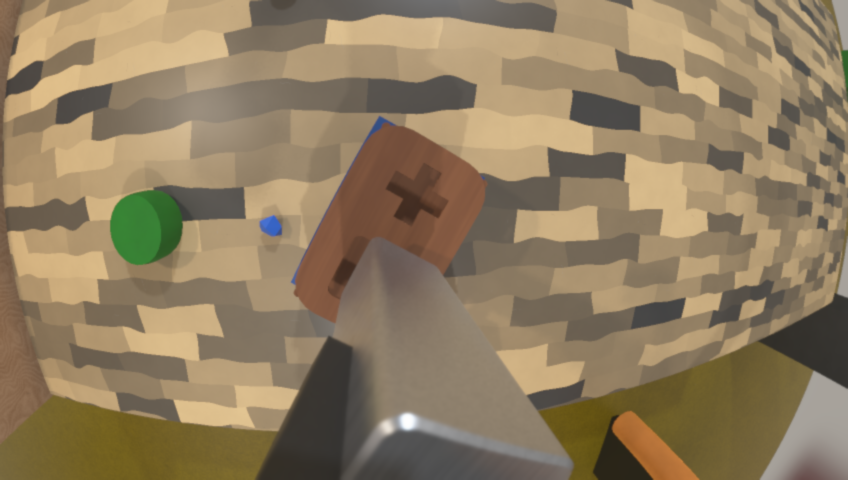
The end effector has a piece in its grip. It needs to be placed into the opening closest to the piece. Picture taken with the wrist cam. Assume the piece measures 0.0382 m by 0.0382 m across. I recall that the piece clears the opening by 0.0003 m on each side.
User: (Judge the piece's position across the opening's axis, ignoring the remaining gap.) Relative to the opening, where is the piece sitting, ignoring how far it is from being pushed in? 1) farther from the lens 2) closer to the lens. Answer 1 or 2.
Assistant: 2
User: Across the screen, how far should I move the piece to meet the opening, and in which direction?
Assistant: 9.9 mm to the left
